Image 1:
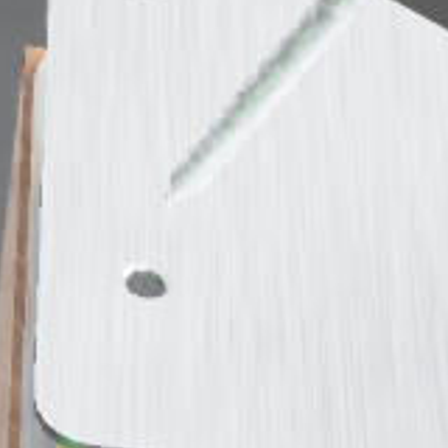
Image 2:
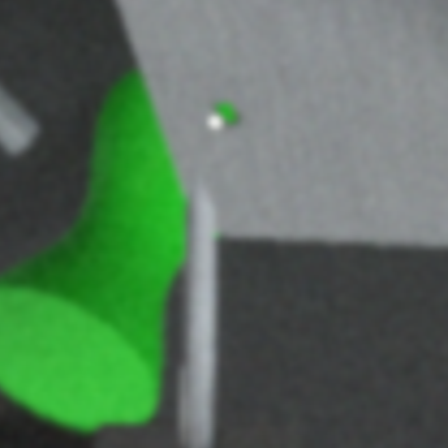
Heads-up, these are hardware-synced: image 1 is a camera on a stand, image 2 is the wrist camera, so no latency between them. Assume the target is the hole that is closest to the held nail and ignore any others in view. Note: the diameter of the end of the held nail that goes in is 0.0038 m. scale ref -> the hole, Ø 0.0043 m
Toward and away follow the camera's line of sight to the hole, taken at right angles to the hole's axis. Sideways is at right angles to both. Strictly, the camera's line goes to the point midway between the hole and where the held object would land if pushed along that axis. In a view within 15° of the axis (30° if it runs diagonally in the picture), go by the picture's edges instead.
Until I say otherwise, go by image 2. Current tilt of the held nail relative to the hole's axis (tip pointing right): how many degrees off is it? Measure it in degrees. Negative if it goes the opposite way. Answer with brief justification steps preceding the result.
Tip at (199, 179)
30 mm back along its center line: (197, 346)
If it were straight, that would be at (115, 328)
The difference has a component of 79.5 px right
At about 7.89 px/mm, that's 79.5 / 7.89 = 10.1 mm
Its rear end leans asin(10.1 / 30) = 20° that way, so its tip points left
Final answer: -20
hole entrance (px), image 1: (145, 280)
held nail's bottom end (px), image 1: (165, 203)
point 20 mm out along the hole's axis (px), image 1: (165, 156)
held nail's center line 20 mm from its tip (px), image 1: (250, 105)
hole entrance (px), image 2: (225, 116)
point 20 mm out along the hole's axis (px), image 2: (177, 200)
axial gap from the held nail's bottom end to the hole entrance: 13.8 mm
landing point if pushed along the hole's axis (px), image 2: (231, 122)
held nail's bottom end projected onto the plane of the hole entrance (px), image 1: (151, 288)
